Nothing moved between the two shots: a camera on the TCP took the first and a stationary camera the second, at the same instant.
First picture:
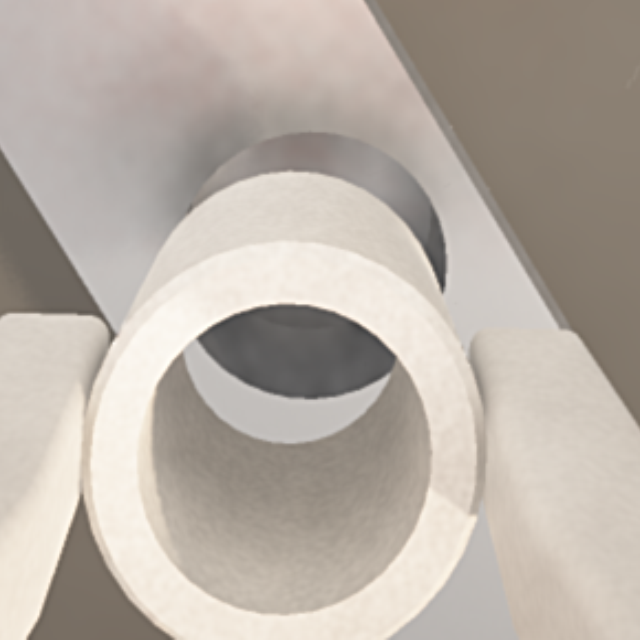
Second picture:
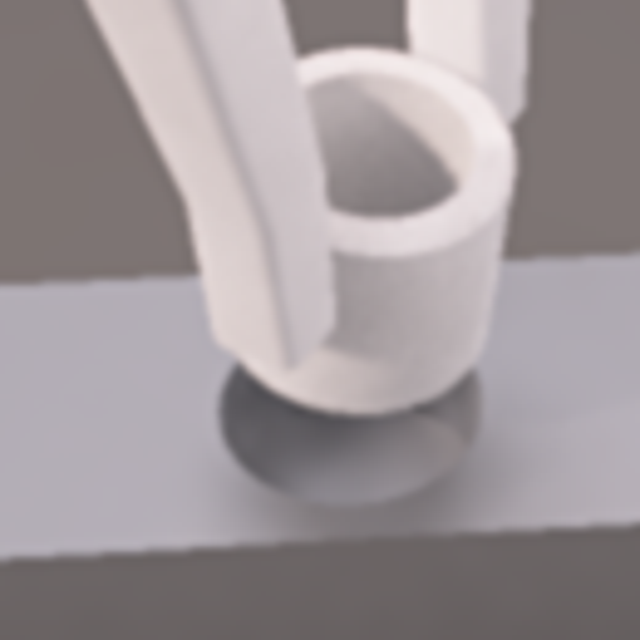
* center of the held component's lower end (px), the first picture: (291, 327)
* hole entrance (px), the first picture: (311, 266)
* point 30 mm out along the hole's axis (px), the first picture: (310, 422)
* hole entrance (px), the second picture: (351, 404)
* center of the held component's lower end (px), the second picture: (354, 308)
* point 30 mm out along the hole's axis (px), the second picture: (337, 217)
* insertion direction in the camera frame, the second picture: [-0.01, 0.70, 0.71]
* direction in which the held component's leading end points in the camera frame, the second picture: [-0.14, 0.64, 0.75]
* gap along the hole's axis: 14 mm
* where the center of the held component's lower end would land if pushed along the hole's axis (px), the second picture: (360, 394)
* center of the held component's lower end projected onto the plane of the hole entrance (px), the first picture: (294, 265)
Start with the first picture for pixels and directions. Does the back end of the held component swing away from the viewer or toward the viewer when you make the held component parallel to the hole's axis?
away
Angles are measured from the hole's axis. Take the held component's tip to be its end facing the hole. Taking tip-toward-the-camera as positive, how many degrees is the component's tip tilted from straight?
-9 degrees
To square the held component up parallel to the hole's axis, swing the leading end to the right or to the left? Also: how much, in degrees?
0 degrees
